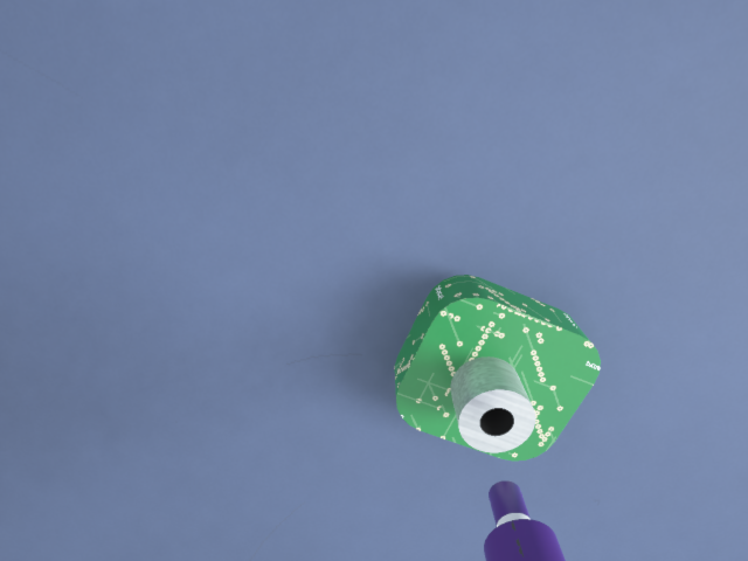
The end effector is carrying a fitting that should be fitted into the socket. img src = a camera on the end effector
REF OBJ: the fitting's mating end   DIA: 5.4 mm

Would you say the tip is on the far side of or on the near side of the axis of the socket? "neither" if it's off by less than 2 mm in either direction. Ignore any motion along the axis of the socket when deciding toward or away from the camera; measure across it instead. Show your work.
Tip at (504, 492), socket at (496, 422)
Gap along the axis ≈ 11.1 mm
Pushed straight in, it lands at (490, 447)
Its miss has a component of 22.7 px to the far side
Scale that way ≈ 4.38 px/mm
Offset = 22.7 / 4.38 = 5.2 mm
So: Far side
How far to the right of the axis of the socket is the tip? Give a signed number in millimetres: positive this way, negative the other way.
-2.5
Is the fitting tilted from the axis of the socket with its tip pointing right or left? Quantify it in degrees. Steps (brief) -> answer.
Tip at (504, 492)
10 mm back along its center line: (519, 544)
If it were straight, that would be at (519, 544)
The difference has a component of 0.0 px right
At about 6.82 px/mm, that's 0.0 / 6.82 = 0.0 mm
Its tail end leans asin(0.0 / 10) = 0° that way
So: 0 degrees
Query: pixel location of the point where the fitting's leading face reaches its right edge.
(520, 488)
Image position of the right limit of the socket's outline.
(513, 417)
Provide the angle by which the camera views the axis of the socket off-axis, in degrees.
39
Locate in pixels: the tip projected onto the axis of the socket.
(511, 465)
